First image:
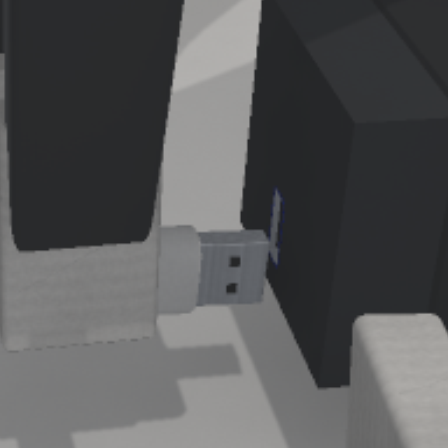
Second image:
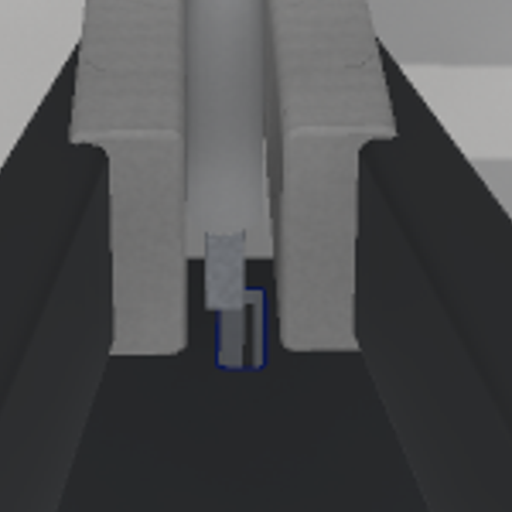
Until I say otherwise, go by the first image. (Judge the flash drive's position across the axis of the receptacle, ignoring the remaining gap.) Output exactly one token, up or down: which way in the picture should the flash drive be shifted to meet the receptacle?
up
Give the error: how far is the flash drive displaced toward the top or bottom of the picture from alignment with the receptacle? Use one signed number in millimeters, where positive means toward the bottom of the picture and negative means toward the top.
+6.3 mm
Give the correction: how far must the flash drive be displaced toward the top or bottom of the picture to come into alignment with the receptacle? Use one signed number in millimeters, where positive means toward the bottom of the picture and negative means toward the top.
-6.3 mm
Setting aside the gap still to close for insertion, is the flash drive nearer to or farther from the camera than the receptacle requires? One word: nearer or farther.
farther
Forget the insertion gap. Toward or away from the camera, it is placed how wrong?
Too far away from the camera
